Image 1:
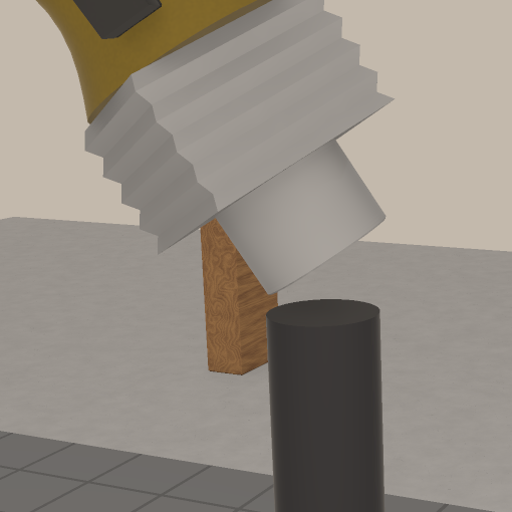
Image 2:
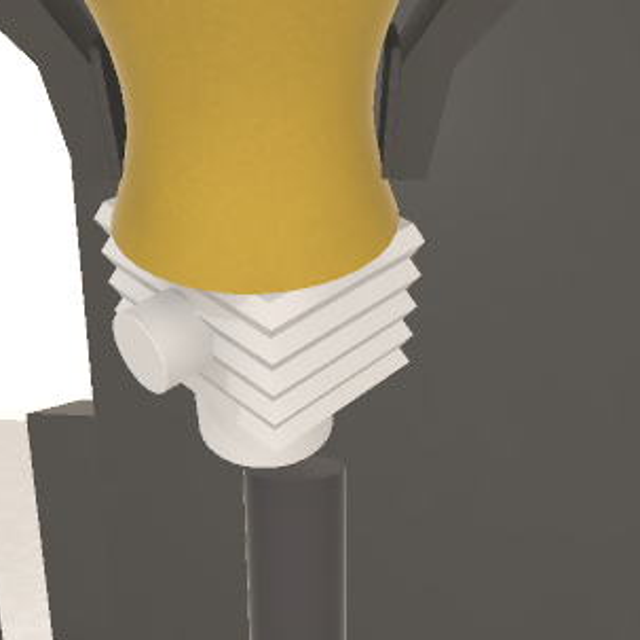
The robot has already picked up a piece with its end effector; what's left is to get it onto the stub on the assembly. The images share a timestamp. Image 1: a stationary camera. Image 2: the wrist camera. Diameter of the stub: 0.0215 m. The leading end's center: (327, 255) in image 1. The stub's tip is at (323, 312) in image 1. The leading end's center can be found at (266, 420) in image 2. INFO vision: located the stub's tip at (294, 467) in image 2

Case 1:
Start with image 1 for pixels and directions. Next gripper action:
Tilt the piece's top 32° to the right and 7° toward the viewer, pivoting on its leading end. Move the piece 1.2 mm to the left and 5.6 mm toward the viewer. Then guide it straight on.
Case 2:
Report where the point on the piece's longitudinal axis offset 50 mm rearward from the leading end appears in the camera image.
(178, 33)
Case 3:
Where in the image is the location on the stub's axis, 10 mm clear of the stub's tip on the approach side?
(321, 260)
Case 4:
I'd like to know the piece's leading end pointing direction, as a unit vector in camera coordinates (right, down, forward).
[0.54, 0.83, 0.14]
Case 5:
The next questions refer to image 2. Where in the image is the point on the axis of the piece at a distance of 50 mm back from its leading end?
(253, 179)
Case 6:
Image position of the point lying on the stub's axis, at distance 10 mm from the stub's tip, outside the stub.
(294, 419)
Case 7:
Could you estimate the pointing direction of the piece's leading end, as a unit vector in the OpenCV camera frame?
[0.00, 0.65, 0.76]
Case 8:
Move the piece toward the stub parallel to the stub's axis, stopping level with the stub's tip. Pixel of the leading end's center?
(267, 467)
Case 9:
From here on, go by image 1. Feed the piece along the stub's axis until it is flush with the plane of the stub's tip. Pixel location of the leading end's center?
(329, 305)
